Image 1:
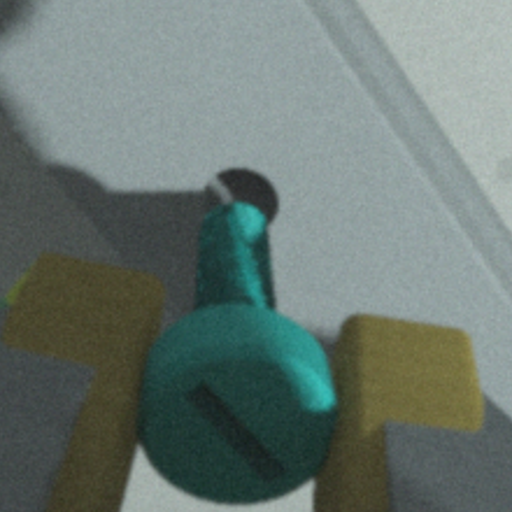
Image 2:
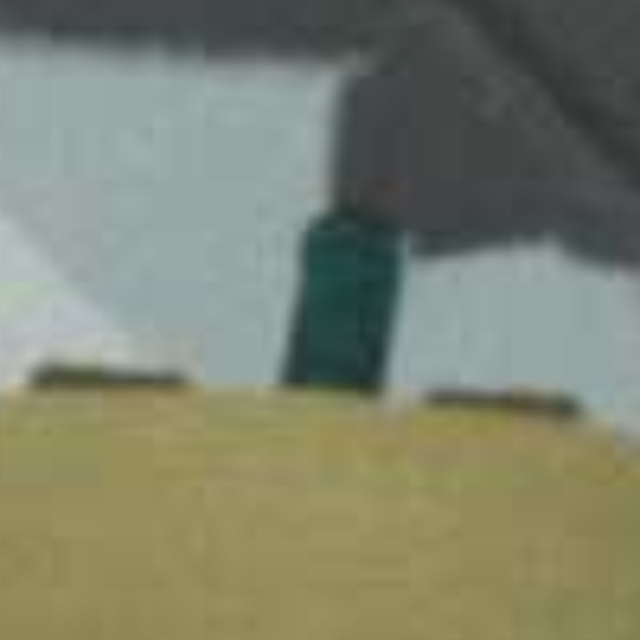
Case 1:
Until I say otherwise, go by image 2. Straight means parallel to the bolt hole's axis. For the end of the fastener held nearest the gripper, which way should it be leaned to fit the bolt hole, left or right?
right
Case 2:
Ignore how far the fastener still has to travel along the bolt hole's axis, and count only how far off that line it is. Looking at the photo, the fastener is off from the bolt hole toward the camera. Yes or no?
Yes
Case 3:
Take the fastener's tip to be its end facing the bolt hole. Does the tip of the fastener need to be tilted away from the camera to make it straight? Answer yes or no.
yes
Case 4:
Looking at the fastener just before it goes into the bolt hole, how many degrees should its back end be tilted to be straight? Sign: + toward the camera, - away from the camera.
+8°
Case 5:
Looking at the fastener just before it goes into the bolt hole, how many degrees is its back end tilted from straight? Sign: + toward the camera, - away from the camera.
-8°
